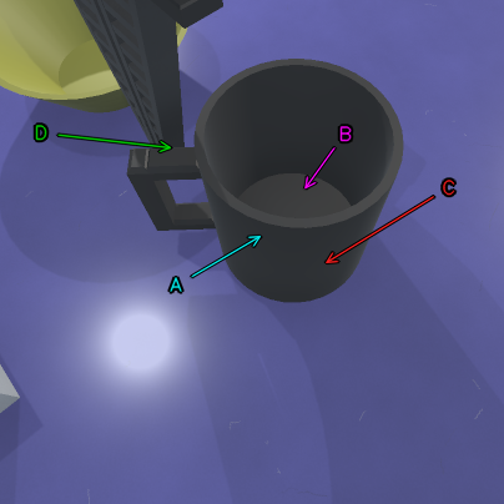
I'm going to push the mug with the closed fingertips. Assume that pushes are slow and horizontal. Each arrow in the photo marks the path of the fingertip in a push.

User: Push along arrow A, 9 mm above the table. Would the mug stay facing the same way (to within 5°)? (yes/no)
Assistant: yes
